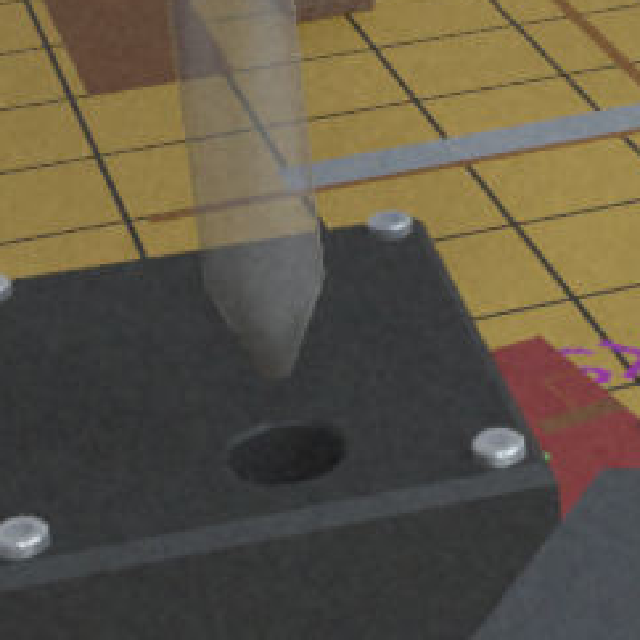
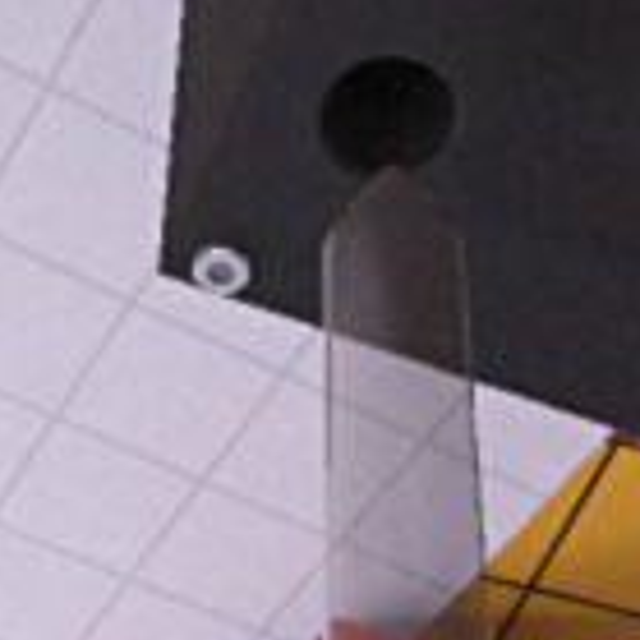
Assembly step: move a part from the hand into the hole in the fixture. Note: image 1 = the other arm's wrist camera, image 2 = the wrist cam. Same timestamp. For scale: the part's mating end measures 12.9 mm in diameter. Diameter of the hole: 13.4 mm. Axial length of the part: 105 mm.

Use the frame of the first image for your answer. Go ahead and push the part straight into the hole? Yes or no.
Yes. It's lined up and straight, so guide it straight in.
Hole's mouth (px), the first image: [286, 450]
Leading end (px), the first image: [276, 371]
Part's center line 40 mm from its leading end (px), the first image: [235, 39]
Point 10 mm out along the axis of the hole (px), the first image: [276, 375]
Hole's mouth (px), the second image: [389, 120]
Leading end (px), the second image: [391, 180]
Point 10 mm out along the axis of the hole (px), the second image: [391, 177]
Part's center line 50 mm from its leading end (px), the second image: [404, 543]
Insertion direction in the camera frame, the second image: [0.00, -0.75, 0.66]
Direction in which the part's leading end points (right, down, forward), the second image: [0.00, -0.75, 0.66]
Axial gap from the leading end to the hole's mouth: 10.4 mm
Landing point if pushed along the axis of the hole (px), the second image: [389, 120]
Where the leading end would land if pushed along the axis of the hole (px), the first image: [286, 451]
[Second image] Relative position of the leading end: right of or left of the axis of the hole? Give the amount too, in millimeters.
0.0 mm
